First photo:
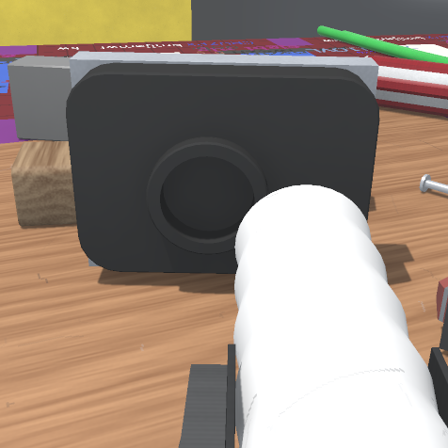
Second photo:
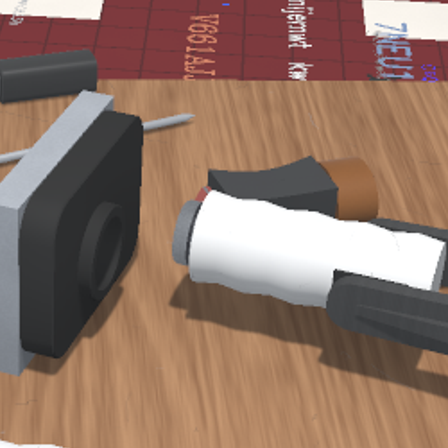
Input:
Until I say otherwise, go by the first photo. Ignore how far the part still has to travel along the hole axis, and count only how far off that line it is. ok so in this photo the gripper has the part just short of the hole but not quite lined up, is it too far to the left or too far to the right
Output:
too far to the right
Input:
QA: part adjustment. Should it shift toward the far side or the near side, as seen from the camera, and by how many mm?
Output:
Near side, 1.3 mm
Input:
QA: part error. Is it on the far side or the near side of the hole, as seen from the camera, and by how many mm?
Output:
Far side, 1.3 mm
